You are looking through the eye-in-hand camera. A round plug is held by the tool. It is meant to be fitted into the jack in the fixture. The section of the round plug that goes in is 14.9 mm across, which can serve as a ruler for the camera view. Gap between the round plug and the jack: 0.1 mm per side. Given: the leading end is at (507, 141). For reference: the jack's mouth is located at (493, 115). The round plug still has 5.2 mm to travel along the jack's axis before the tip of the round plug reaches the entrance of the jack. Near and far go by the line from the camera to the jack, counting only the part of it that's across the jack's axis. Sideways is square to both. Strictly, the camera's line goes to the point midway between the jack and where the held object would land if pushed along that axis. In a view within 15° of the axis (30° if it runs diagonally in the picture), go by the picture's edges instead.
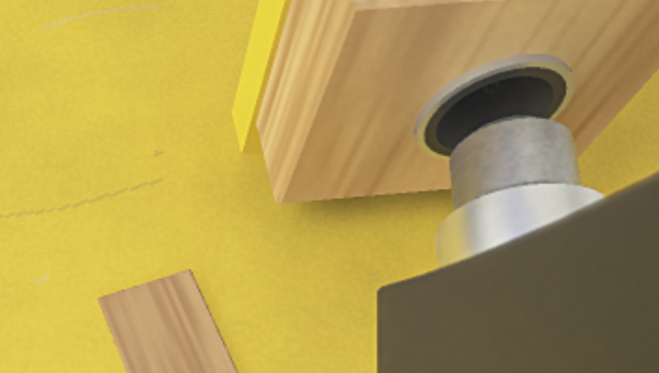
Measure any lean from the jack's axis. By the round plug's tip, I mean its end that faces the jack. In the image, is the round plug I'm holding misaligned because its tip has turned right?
Yes

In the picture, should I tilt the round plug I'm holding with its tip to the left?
Yes

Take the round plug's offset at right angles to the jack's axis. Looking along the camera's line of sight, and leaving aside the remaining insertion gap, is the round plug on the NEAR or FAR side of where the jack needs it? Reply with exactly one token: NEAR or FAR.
NEAR

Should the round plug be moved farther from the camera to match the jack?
Yes
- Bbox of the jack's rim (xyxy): [435, 75, 553, 149]
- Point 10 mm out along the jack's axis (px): (516, 174)
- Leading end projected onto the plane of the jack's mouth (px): (495, 111)
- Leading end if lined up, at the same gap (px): (505, 145)
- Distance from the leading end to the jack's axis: 0.9 mm
